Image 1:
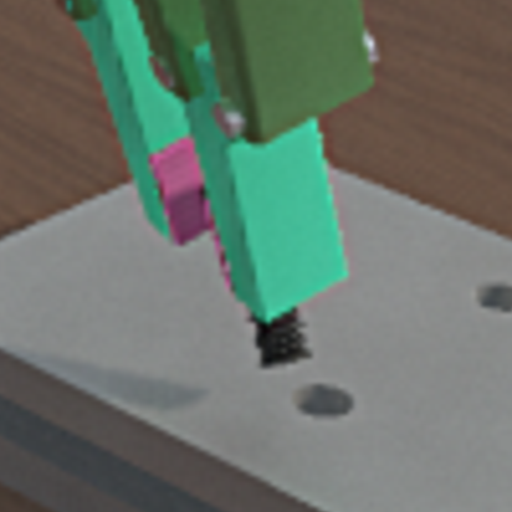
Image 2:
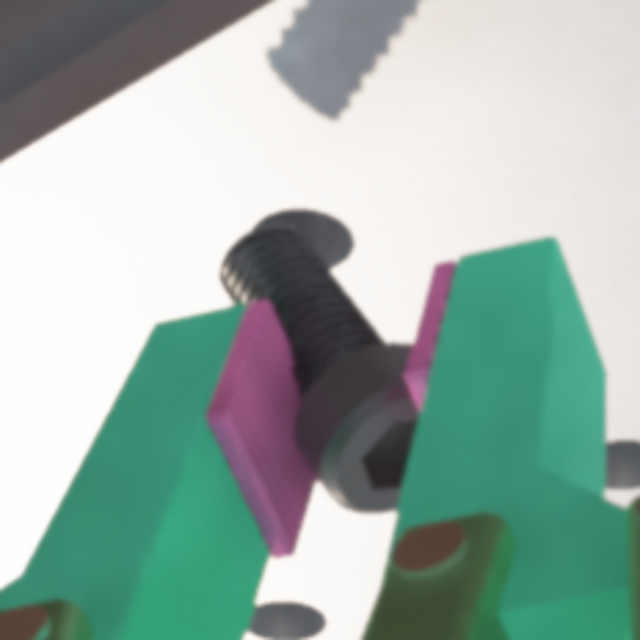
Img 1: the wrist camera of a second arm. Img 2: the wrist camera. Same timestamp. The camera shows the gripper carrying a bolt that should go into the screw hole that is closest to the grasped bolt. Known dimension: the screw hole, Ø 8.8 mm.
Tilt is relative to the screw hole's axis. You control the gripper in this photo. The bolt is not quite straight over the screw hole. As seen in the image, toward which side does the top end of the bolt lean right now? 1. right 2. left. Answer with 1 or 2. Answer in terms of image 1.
2
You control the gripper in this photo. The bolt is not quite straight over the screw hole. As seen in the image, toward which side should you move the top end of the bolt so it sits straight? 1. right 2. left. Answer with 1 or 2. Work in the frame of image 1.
1
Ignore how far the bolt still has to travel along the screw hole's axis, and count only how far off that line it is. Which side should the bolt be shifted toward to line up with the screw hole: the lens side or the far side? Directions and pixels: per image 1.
the far side
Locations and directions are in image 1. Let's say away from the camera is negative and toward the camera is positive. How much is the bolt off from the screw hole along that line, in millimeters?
+3.9 mm
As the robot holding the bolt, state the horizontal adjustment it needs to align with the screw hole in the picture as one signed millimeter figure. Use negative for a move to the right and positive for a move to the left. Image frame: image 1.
-5.6 mm
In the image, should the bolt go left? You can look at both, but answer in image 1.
No
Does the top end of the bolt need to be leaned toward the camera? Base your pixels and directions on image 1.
Yes
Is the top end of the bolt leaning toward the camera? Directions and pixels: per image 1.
No
